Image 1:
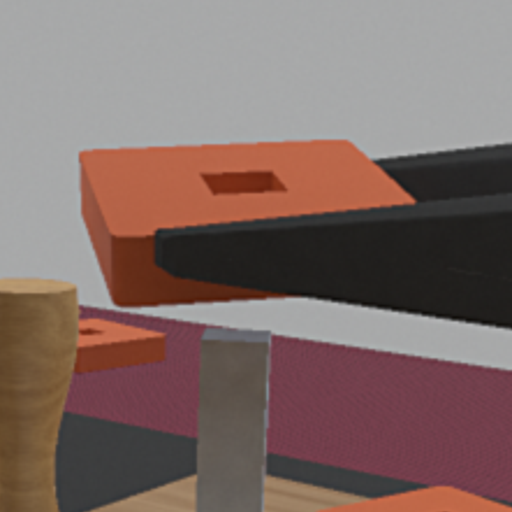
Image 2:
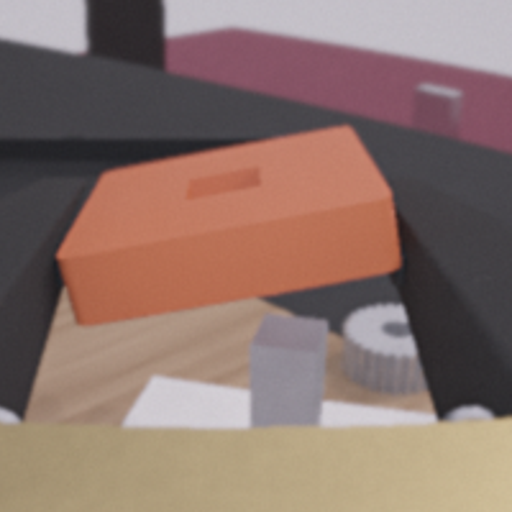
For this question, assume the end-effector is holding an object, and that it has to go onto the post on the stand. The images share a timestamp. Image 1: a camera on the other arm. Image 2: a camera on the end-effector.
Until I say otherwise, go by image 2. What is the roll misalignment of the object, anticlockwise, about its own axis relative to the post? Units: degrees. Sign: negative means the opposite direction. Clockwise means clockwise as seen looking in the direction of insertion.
15
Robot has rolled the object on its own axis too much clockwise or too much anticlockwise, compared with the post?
anticlockwise
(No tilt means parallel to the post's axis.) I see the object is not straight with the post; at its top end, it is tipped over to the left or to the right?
It is tipped to the left.
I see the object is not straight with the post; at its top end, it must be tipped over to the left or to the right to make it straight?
It must be tipped to the right.
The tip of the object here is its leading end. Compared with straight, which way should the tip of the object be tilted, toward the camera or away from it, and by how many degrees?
Away from the camera, 4°
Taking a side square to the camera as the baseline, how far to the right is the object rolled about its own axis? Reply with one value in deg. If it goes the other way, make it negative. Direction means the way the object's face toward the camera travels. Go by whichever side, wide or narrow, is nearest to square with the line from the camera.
-4
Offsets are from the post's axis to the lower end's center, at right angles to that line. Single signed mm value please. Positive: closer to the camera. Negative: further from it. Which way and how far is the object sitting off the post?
-1
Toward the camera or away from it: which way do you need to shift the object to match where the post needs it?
Toward
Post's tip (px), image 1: [236, 335]
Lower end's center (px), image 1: [242, 248]
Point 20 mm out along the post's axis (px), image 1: [241, 200]
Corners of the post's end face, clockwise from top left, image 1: [206, 327], [271, 330], [268, 342], [200, 339]
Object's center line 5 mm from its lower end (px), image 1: [243, 214]
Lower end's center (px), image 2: [236, 244]
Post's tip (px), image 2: [290, 332]
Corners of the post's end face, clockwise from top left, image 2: [265, 313], [327, 320], [316, 352], [250, 344]
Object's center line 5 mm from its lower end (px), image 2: [229, 212]
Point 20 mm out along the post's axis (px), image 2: [294, 209]
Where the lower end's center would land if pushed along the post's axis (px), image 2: [236, 328]
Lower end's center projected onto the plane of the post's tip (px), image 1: [239, 345]
